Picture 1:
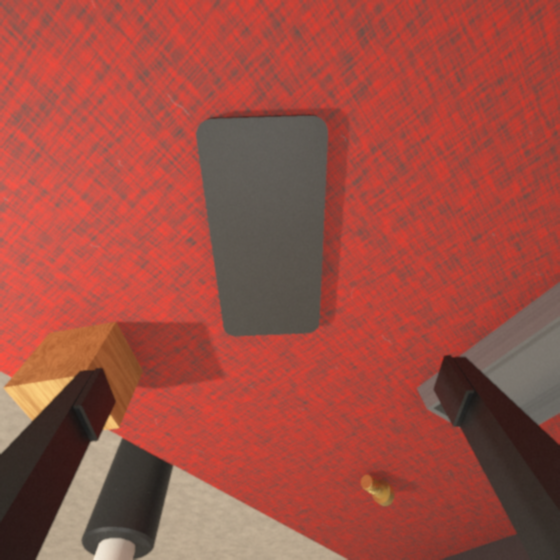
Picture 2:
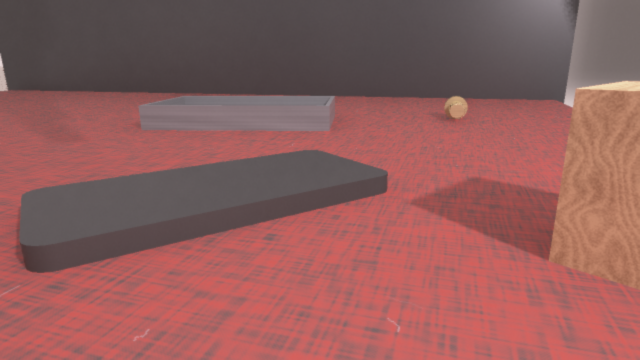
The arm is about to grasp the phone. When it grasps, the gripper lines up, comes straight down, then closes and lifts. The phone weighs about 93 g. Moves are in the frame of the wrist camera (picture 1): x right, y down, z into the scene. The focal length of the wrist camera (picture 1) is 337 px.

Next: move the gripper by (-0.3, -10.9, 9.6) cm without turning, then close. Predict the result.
It's held firmly, and lifts cleanly.

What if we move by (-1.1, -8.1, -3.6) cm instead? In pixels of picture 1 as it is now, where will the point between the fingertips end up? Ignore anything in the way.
(222, 59)

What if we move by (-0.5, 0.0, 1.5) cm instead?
(263, 365)
